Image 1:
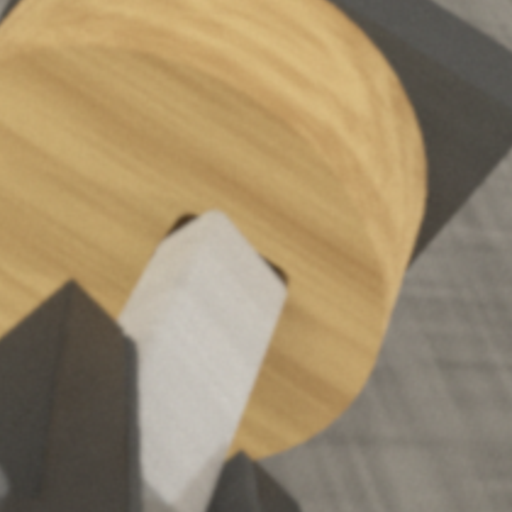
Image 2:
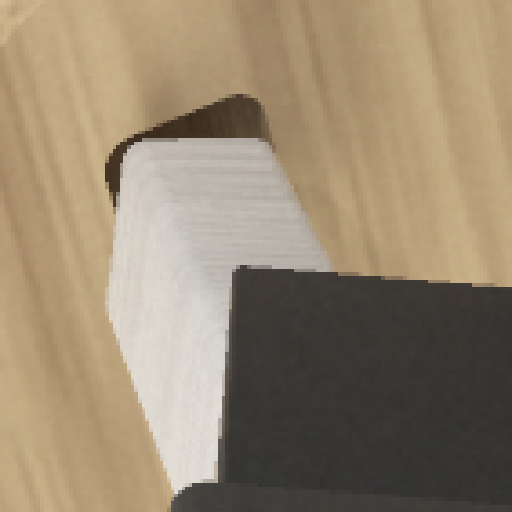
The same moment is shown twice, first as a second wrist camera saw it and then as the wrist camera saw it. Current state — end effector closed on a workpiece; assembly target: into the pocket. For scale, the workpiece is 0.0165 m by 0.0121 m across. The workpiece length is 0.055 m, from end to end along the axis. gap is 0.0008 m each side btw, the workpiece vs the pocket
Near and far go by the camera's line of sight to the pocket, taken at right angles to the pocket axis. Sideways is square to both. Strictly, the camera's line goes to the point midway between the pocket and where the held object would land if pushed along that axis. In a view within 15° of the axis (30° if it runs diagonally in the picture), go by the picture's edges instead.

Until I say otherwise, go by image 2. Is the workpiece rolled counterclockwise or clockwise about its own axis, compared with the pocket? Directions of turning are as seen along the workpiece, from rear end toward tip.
clockwise
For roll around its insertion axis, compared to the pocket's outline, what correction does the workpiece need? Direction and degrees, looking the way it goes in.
Counterclockwise 19°
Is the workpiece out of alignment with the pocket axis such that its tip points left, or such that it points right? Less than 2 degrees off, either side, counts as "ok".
right
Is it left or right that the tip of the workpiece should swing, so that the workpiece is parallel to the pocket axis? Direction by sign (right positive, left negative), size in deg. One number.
-9
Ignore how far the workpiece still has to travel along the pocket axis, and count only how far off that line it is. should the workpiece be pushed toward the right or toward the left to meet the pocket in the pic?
toward the right
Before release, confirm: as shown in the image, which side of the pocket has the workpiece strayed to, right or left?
Left
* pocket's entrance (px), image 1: [218, 272]
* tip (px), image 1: [222, 270]
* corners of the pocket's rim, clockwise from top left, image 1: [185, 206], [296, 276], [249, 335], [142, 267]
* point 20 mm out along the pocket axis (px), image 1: [174, 362]
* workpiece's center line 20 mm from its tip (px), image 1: [188, 343]
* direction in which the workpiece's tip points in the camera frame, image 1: [0.28, -0.39, 0.88]
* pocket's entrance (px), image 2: [204, 214]
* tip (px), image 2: [189, 230]
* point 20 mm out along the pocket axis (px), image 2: [306, 330]
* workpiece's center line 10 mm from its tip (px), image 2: [218, 296]
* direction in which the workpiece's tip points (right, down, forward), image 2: [-0.26, -0.42, 0.87]
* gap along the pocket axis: 1.5 mm
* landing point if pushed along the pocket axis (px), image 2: [182, 222]
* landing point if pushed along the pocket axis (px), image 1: [225, 264]
